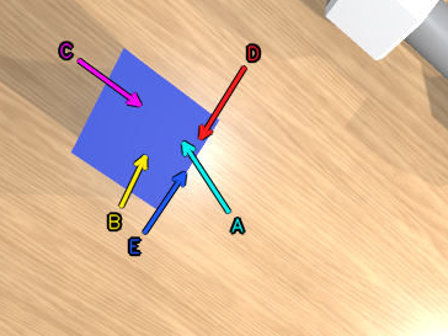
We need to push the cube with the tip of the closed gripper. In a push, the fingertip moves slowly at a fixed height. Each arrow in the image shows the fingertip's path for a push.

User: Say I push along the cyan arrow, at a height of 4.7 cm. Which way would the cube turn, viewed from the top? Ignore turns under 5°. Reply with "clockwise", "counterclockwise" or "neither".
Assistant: counterclockwise
